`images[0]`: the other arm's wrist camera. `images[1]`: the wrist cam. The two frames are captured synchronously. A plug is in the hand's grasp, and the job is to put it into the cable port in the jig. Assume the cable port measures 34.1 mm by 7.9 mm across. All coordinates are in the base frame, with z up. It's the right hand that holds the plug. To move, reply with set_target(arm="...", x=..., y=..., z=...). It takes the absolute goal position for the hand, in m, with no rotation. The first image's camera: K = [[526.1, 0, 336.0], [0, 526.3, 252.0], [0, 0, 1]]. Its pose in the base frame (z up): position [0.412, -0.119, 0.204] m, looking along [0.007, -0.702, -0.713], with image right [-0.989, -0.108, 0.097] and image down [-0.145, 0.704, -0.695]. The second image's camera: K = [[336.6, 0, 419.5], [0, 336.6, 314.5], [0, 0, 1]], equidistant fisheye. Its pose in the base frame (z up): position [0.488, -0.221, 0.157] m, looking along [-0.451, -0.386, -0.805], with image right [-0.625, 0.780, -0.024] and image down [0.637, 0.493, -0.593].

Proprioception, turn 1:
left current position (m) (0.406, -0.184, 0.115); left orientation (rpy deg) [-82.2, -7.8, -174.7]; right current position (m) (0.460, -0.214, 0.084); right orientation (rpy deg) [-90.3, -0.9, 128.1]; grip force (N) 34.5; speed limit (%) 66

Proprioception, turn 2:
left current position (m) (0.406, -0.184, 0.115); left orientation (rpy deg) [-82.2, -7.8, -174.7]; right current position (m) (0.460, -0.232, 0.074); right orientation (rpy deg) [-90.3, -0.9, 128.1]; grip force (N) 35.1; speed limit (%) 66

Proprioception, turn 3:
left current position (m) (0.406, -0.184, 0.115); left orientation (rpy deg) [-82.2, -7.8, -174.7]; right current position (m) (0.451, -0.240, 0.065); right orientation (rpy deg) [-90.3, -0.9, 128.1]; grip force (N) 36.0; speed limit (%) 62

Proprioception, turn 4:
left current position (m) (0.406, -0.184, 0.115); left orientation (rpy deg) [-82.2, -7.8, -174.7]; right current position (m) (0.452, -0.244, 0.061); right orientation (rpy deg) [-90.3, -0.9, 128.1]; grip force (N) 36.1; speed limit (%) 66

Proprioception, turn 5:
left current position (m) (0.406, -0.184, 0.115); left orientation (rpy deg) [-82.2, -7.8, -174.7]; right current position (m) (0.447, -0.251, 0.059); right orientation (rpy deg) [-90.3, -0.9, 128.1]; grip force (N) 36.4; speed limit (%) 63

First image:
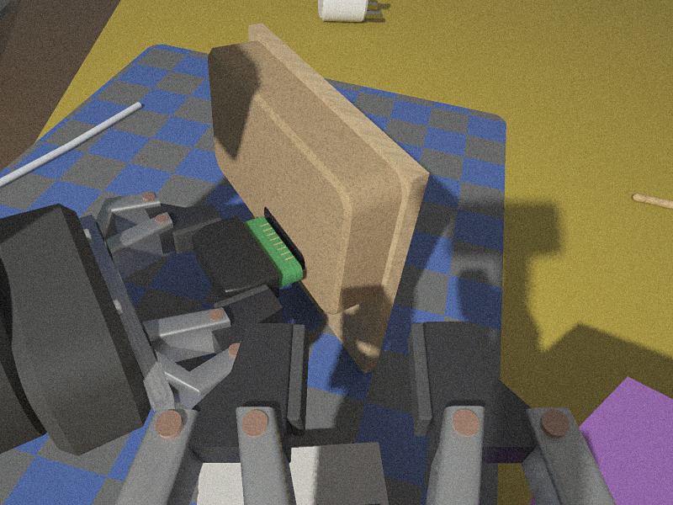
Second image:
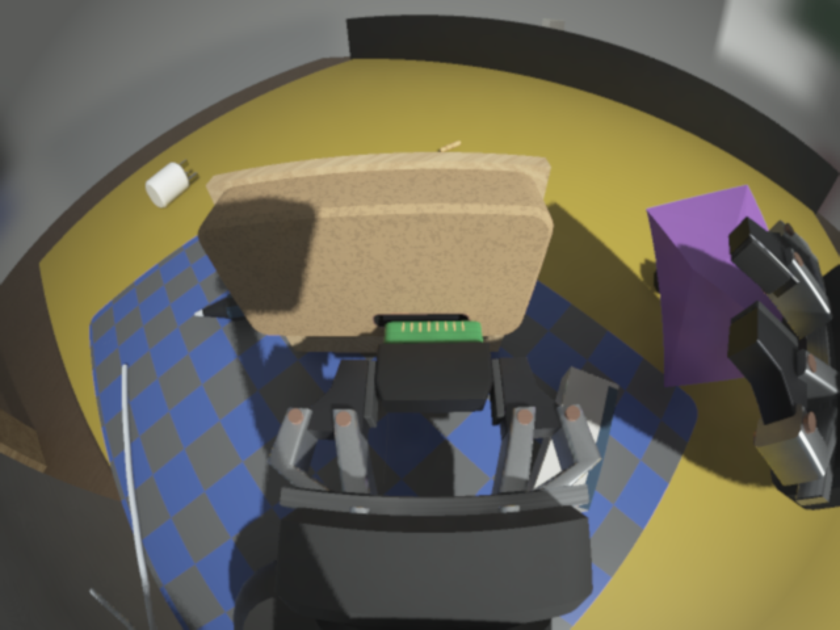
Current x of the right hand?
0.447 m
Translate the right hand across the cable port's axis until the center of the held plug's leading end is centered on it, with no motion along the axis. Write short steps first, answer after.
Now at (0.447, -0.251, 0.059)
Move by (0.003, -0.003, 0.000)
x: 0.447 + 0.003 = 0.450
y: -0.251 - 0.003 = -0.254
z: 0.059 + 0.000 = 0.059
So: set_target(arm="right", x=0.450, y=-0.254, z=0.059)
